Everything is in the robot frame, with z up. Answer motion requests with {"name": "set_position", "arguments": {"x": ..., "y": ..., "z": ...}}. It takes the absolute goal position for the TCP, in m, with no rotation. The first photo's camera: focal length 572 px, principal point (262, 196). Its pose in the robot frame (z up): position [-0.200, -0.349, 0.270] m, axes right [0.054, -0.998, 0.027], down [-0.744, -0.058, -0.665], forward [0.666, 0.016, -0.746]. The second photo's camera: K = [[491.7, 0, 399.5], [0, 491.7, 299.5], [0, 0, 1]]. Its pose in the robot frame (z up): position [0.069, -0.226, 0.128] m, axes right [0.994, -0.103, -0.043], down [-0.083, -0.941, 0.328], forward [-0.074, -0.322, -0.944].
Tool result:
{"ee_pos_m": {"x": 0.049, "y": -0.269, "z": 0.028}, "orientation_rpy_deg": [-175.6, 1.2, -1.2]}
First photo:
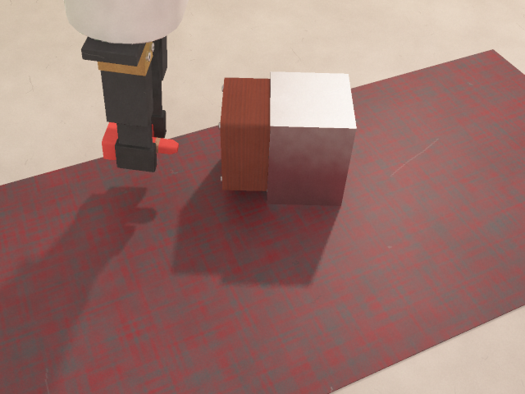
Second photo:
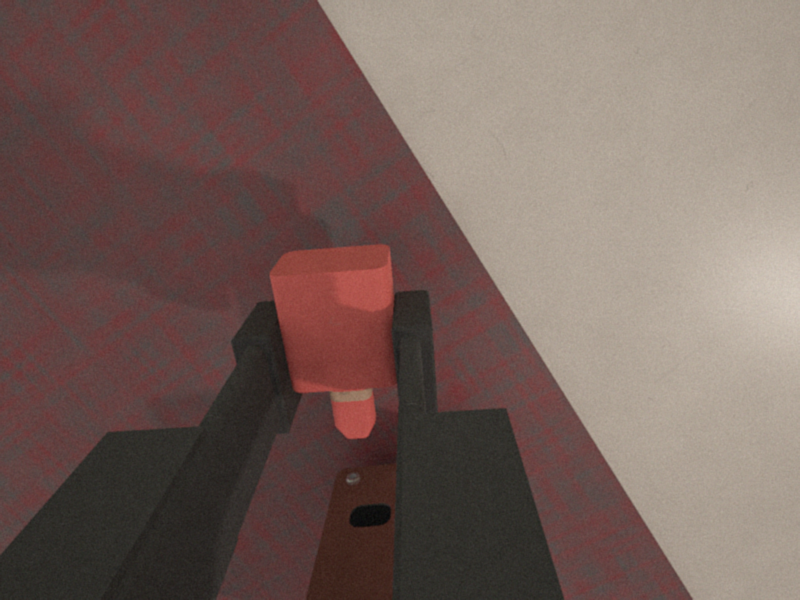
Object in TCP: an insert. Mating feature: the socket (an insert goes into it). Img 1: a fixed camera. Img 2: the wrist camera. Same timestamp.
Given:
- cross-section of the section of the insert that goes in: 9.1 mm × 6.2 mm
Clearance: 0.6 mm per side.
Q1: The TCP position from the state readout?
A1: {"x": 0.049, "y": -0.269, "z": 0.028}
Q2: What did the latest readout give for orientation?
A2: [-175.6, 1.2, -1.2]
